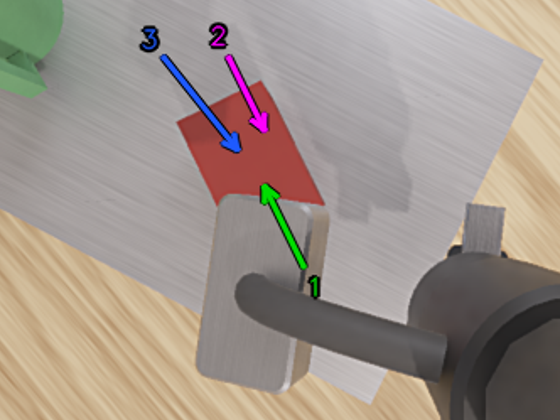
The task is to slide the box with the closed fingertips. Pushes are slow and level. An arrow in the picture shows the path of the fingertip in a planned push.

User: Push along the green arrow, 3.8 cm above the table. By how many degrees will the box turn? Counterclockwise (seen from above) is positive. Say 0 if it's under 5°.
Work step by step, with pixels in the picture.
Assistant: The push goes from [303, 266] to [264, 186].
In the picture, it goes mostly up.
The center of mass is at [256, 166].
The push's line passes through the center of mass.
Pushing up, through the center of mass, slides it with almost no turn.
Answer: 0
